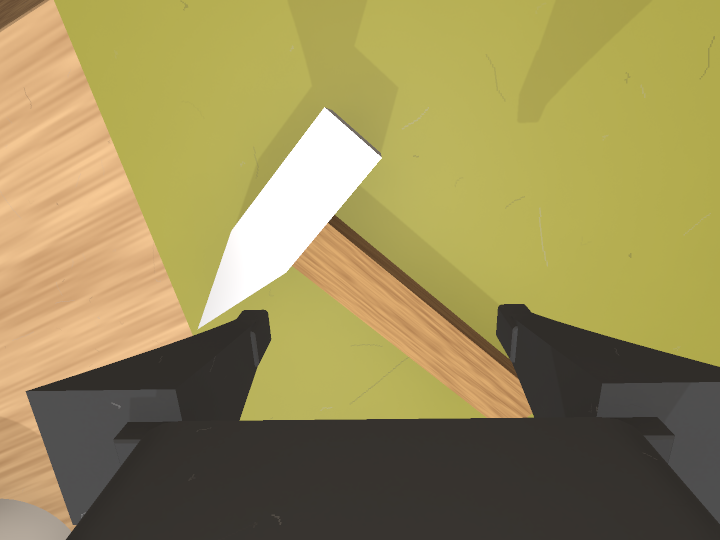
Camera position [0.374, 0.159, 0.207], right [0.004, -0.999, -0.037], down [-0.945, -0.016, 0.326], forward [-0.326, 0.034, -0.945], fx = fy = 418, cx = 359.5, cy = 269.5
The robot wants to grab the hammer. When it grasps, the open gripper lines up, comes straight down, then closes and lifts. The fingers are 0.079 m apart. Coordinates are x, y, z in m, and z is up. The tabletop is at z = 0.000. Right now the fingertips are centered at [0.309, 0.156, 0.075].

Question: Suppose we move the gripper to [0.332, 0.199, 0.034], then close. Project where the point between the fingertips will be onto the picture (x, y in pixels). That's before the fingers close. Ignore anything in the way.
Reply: [281, 229]

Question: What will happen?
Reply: The fingers miss it, and close on air.

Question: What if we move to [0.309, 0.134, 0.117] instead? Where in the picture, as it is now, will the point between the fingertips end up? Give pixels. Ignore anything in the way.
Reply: [469, 400]

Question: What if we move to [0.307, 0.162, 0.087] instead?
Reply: [363, 345]

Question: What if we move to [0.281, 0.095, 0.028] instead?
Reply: [508, 335]

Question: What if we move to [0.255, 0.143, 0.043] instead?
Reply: [406, 398]

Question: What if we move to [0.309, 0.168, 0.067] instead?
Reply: [349, 313]

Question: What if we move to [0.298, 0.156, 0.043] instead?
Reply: [380, 313]

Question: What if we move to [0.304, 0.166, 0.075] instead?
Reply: [352, 336]

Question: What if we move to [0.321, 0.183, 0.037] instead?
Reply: [317, 257]
